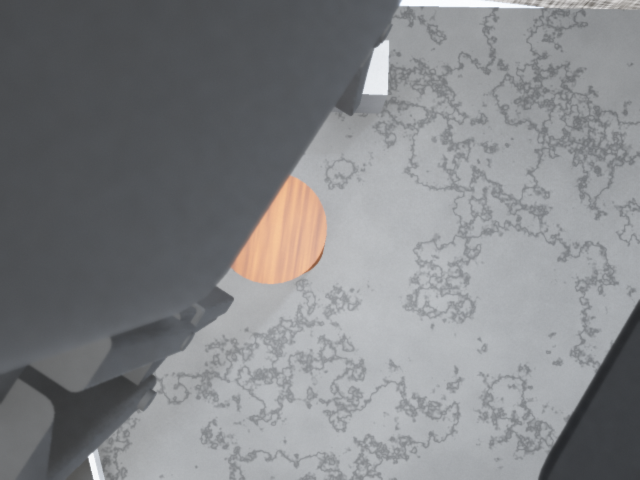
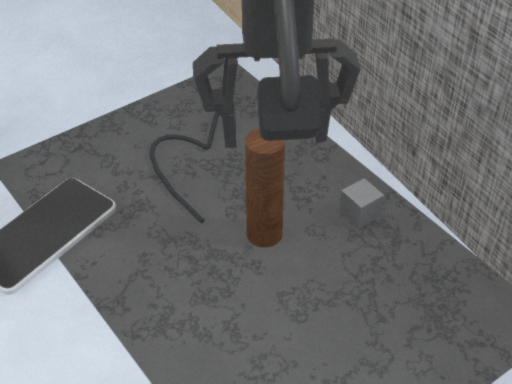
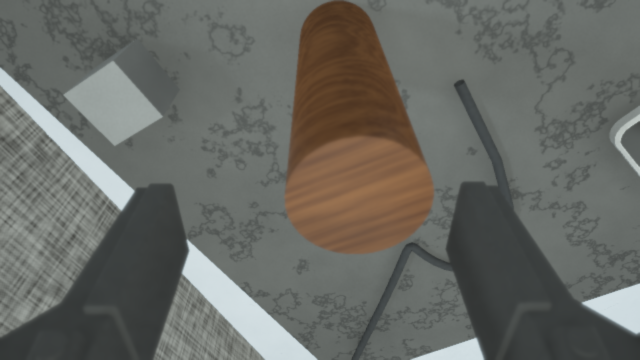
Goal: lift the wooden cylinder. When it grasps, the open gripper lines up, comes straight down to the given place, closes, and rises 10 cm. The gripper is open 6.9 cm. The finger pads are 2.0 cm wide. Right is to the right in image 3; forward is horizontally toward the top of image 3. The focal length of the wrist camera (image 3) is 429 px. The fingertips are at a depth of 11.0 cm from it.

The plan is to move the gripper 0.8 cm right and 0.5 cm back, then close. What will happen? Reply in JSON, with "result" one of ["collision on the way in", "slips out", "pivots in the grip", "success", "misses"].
{"result": "success"}
